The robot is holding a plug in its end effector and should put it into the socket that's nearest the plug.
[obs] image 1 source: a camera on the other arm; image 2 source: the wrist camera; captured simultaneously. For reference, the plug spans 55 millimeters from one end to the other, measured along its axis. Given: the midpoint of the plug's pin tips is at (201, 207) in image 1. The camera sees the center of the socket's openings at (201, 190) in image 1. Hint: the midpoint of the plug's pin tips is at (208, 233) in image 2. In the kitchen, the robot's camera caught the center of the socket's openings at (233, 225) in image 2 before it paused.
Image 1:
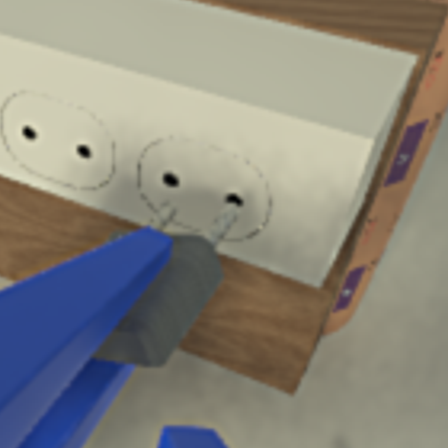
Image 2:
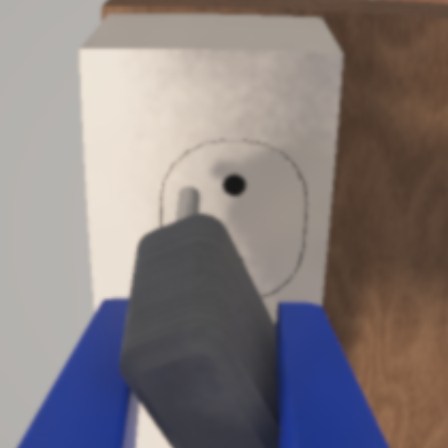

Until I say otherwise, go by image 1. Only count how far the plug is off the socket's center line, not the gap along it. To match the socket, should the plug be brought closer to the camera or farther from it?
Farther
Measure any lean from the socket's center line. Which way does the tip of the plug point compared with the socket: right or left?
Right
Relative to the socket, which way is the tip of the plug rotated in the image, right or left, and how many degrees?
Right, 3 degrees
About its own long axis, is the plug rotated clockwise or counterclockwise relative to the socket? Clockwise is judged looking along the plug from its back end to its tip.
Counterclockwise
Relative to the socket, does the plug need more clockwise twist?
Yes.
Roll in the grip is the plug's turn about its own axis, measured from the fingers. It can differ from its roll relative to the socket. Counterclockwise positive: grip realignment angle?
-25°
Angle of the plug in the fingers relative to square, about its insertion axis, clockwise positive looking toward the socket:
-25°
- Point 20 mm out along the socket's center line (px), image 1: (173, 234)
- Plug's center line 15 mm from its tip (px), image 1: (175, 242)
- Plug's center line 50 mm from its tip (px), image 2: (208, 403)
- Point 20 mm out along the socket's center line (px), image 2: (233, 270)
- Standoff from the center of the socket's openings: 12.1 mm
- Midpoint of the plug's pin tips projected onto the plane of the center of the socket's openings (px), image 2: (210, 207)
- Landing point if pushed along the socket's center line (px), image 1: (218, 181)
